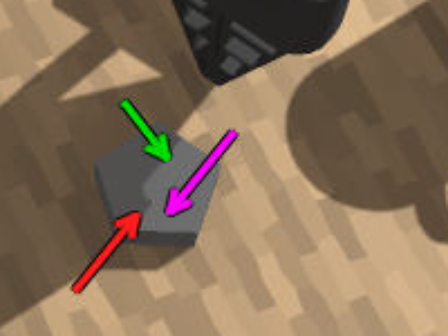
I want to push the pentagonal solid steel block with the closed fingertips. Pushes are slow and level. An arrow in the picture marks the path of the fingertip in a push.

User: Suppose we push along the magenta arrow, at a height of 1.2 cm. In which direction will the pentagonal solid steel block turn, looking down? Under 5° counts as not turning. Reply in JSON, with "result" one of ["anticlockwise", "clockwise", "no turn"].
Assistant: {"result": "clockwise"}
